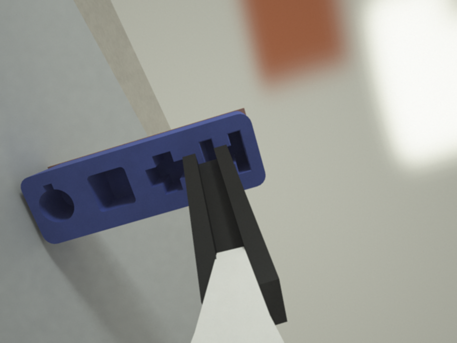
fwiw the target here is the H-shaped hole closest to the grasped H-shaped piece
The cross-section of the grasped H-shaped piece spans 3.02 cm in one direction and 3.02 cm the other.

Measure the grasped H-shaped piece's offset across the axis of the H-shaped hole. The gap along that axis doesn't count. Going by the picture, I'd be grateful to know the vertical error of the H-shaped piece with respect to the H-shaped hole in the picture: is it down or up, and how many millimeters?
Down, 5.8 mm
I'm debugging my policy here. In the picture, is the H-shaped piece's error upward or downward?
Downward
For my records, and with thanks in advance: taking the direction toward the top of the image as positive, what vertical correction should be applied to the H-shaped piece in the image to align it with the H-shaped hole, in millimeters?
+5.8 mm
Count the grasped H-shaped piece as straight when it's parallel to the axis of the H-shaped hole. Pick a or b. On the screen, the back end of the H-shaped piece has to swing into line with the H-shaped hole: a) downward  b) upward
b
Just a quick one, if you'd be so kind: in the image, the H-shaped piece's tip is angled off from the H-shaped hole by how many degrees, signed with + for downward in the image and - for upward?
-19°
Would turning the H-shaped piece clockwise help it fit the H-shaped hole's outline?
No.
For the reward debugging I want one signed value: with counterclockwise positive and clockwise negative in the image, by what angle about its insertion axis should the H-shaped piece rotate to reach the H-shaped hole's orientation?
2°
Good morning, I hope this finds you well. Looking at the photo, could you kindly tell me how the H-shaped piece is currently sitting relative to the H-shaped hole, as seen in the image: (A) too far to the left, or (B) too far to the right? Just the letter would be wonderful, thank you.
A
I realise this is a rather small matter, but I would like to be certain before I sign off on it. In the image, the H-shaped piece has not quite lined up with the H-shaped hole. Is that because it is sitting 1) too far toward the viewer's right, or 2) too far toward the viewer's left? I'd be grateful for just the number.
2
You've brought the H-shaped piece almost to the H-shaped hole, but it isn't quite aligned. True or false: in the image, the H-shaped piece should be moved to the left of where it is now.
False
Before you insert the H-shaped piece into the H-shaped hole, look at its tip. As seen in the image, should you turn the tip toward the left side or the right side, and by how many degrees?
The right side, 10 degrees
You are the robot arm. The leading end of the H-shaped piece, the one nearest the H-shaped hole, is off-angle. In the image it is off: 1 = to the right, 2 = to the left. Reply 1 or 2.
2
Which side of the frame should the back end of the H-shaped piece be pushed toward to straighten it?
Left
